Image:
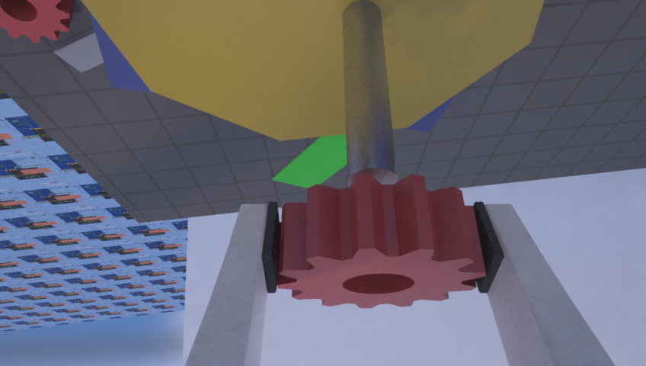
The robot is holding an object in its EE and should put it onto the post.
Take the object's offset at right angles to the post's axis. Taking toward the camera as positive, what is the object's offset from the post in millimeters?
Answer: -1.3 mm
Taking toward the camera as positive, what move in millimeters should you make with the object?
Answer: 1.3 mm
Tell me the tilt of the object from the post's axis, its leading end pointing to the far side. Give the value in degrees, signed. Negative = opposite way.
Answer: 0
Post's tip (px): (372,181)
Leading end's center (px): (374,221)
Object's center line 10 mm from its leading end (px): (377,267)
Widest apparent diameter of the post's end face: 50 px
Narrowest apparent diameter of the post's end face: 25 px
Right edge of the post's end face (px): (397,179)
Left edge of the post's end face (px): (347,182)
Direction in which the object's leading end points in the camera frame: [0.00, -0.87, 0.49]
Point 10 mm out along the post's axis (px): (375,223)
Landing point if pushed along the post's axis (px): (371,184)
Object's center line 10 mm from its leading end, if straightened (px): (377,267)
